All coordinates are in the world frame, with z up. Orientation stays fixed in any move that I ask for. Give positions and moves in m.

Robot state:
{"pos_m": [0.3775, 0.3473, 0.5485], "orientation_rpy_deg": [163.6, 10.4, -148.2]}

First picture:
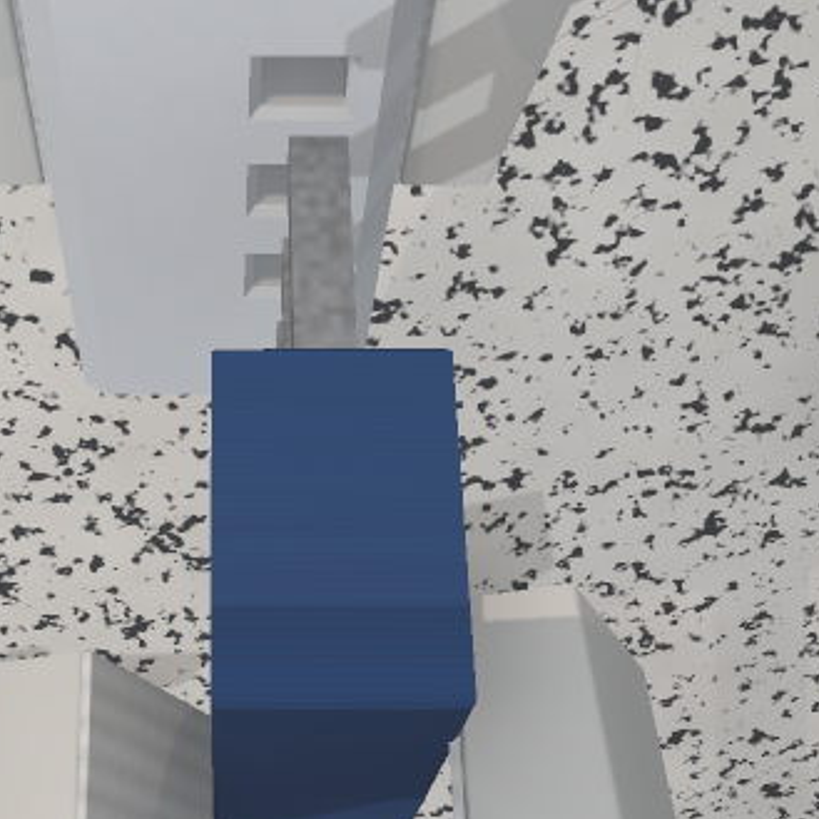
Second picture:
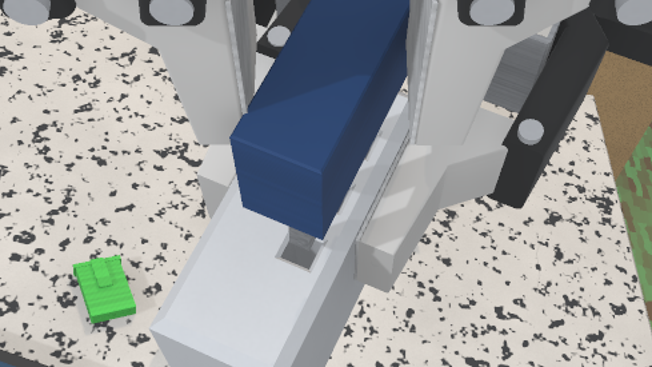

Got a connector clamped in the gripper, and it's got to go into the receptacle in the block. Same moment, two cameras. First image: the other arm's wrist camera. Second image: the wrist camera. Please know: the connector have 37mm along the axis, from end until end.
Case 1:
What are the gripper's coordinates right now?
[0.3775, 0.3473, 0.5485]
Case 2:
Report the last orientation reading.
[163.6, 10.4, -148.2]
